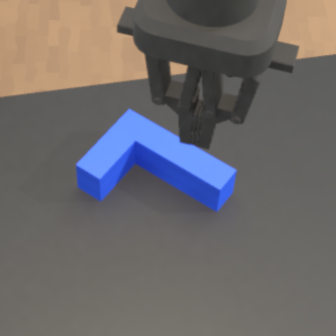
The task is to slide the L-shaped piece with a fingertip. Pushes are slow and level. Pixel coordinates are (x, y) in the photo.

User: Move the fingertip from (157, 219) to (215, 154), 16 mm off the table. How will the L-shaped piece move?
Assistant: It slides, and turns counterclockwise by about 35° (seen from above).
